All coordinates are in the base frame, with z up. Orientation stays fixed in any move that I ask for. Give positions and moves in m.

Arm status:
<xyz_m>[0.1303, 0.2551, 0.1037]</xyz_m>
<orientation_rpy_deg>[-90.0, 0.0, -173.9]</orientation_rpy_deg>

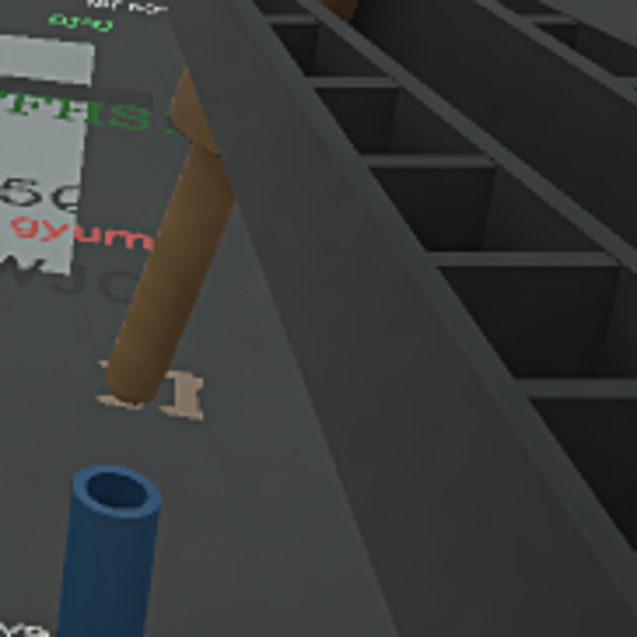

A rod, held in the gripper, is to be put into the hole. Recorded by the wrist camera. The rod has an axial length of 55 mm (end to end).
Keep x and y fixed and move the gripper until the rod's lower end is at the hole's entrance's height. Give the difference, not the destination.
[0.0000, 0.0000, -0.0102]

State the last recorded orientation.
[-90.0, 0.0, -173.9]

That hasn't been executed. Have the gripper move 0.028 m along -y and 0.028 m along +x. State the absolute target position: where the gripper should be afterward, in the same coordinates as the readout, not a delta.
[0.1583, 0.2271, 0.1037]
